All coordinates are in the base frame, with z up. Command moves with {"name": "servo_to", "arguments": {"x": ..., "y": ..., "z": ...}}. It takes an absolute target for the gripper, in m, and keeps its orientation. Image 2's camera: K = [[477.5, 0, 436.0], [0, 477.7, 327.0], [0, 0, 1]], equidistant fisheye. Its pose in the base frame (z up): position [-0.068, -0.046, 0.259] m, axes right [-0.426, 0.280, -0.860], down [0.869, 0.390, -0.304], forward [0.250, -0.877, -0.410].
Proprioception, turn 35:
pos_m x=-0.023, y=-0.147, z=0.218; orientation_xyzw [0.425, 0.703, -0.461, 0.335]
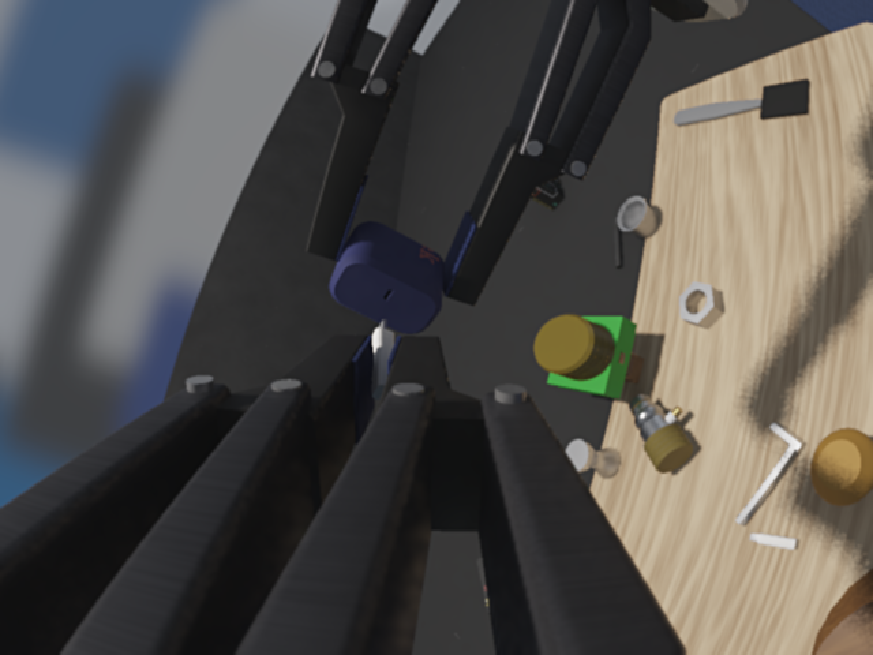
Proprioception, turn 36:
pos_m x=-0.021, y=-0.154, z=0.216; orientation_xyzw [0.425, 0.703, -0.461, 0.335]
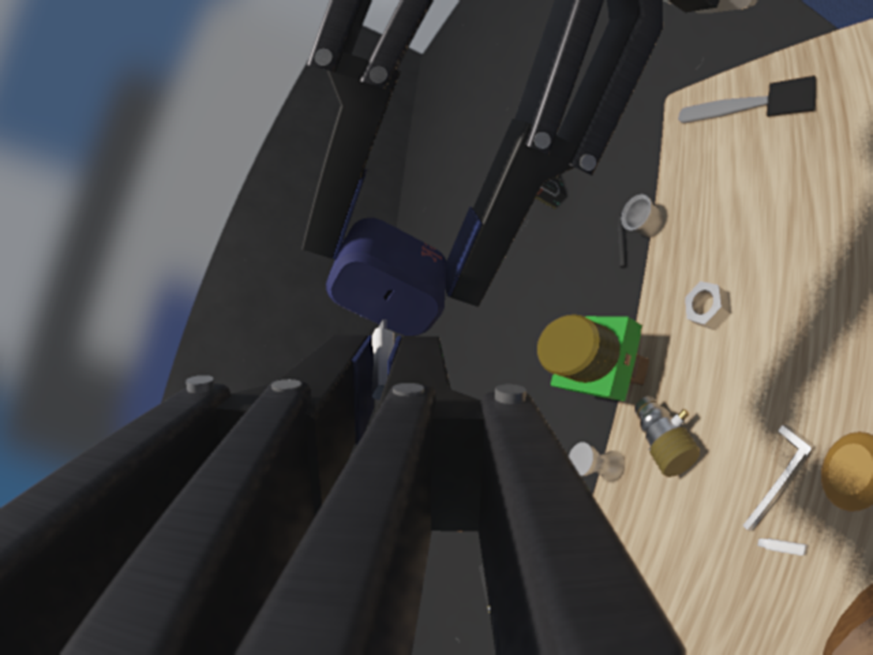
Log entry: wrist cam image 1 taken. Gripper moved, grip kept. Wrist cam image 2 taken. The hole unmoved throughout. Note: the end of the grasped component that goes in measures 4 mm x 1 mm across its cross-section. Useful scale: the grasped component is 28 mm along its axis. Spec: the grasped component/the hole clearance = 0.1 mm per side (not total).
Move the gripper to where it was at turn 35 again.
{"name": "servo_to", "arguments": {"x": -0.023, "y": -0.147, "z": 0.218}}

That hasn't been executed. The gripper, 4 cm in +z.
{"name": "servo_to", "arguments": {"x": -0.021, "y": -0.154, "z": 0.256}}
